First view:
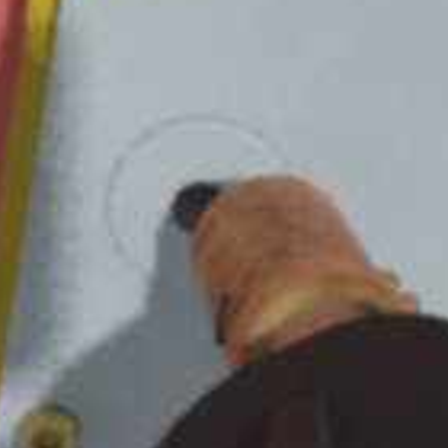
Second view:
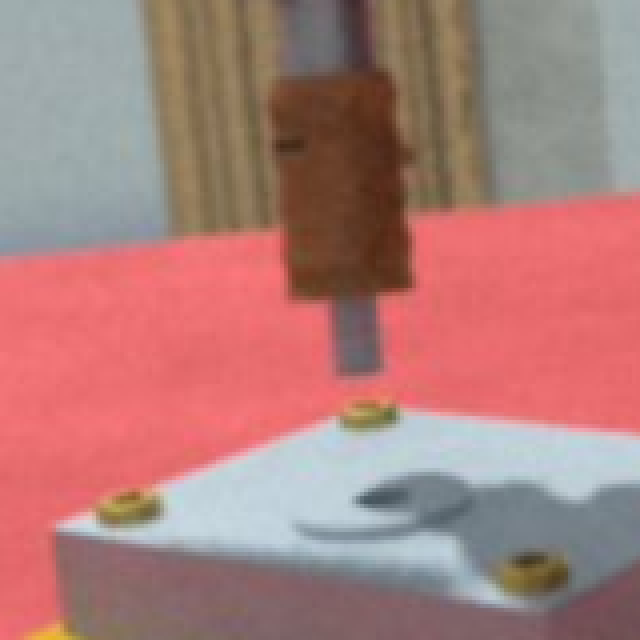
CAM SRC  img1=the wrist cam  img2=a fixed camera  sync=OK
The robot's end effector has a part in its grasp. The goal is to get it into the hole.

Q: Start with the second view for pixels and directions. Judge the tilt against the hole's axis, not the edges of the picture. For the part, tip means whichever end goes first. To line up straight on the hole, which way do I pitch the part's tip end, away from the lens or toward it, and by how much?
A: Away from the lens, 8.5°
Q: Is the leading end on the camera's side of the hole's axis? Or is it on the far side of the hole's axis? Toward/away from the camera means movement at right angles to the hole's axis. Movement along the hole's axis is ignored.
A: Far side
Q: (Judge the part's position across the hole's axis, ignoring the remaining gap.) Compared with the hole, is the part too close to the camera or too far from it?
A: Too far
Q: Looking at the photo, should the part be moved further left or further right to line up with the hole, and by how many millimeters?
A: Further right, 1 mm
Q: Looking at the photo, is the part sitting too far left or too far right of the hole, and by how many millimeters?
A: Too far left, 1 mm
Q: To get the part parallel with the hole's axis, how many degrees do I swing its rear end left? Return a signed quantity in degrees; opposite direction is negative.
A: +0.9
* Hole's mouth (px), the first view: x=200, y=209
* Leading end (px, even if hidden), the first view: x=253, y=217
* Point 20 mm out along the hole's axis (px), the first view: x=204, y=308
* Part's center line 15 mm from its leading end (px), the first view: x=286, y=283
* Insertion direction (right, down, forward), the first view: [0.02, -0.42, 0.91]
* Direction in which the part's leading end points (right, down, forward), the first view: [-0.11, -0.35, 0.93]
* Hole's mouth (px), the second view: x=382, y=497
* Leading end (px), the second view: x=359, y=374
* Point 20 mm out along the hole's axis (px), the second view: x=359, y=296
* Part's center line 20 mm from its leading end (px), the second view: x=339, y=172
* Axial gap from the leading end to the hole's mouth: 11 mm
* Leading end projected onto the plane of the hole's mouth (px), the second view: x=371, y=481
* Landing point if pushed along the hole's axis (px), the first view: x=248, y=168
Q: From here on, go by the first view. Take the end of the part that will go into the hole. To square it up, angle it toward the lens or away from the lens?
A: Toward the lens
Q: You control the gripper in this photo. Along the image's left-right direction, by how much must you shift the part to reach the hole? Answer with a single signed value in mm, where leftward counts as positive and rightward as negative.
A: +5 mm
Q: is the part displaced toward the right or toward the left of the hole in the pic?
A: toward the right
